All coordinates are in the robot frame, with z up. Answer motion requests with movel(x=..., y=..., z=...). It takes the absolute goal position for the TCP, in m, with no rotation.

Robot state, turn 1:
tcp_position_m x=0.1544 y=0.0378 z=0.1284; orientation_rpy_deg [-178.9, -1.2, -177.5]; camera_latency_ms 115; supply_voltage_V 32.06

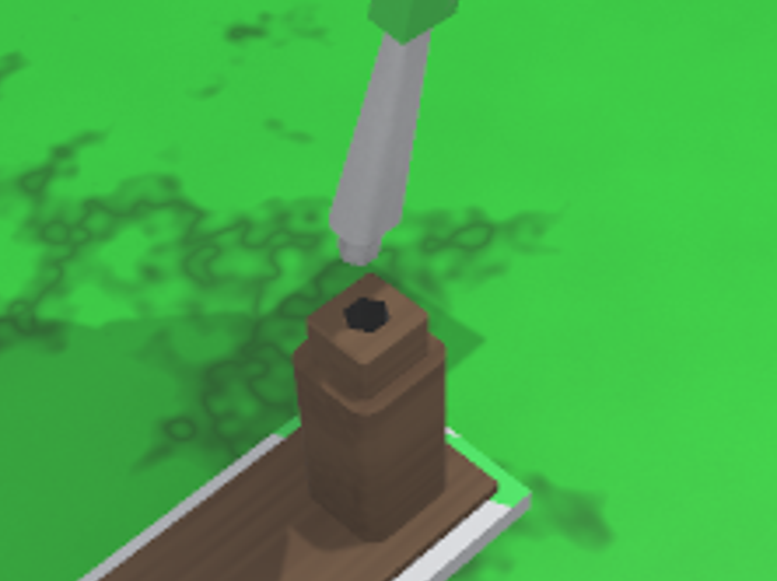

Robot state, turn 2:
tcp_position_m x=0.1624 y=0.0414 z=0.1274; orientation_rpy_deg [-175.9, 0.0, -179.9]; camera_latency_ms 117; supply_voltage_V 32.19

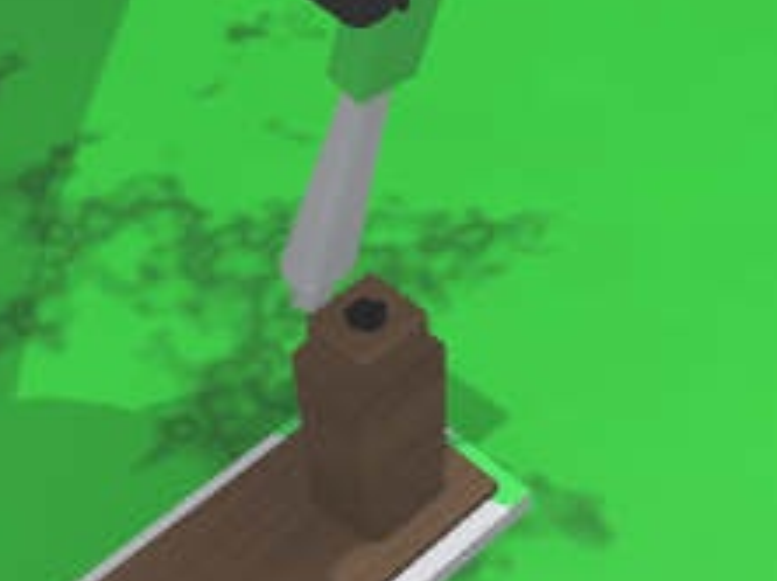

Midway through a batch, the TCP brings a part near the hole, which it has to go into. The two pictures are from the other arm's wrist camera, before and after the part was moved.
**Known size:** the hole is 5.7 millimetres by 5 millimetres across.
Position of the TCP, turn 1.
x=0.1544 y=0.0378 z=0.1284
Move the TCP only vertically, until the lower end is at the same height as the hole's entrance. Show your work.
Now at x=0.1624 y=0.0414 z=0.1274
Move by x=0.0000 y=0.0000 z=-0.0011
x: 0.1624 + 0.0000 = 0.1624
y: 0.0414 + 0.0000 = 0.0414
z: 0.1274 - 0.0011 = 0.1263
=> movel(x=0.1624, y=0.0414, z=0.1263)
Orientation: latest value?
[-175.9, 0.0, -179.9]
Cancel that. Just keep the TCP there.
movel(x=0.1624, y=0.0414, z=0.1274)
